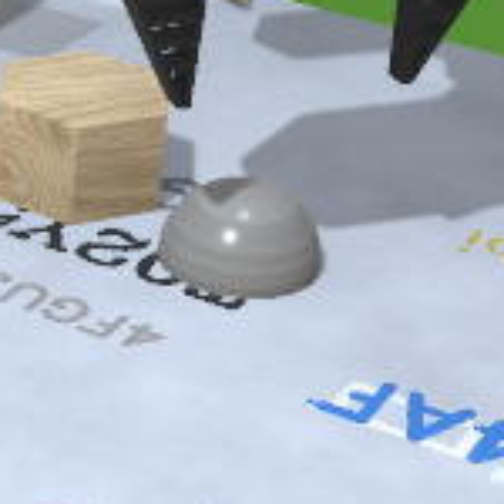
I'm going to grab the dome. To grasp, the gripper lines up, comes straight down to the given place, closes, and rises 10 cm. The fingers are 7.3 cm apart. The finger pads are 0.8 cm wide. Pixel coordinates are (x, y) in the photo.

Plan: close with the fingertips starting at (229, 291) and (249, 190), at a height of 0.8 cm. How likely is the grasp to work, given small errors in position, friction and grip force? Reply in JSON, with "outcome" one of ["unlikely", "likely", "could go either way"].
{"outcome": "likely"}
